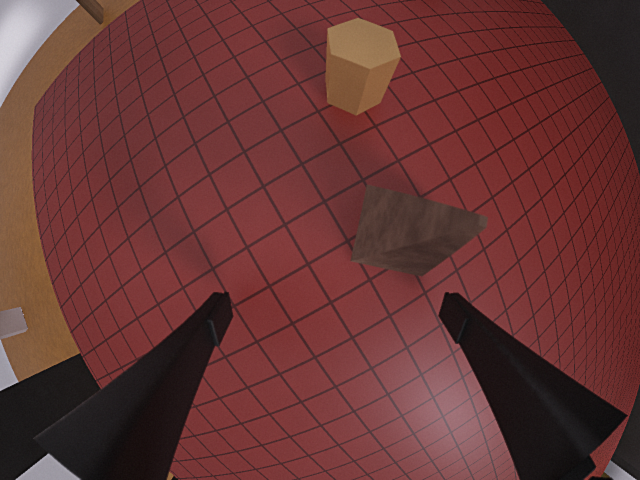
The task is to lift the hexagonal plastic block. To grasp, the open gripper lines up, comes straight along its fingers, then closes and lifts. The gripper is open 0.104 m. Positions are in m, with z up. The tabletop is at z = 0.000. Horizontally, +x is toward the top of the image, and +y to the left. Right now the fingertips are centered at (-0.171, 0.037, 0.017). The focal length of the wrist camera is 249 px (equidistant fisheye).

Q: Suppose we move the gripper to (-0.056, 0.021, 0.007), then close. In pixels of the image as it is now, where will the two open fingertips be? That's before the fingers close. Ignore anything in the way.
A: (272, 91) and (446, 103)

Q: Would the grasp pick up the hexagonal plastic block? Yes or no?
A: Yes
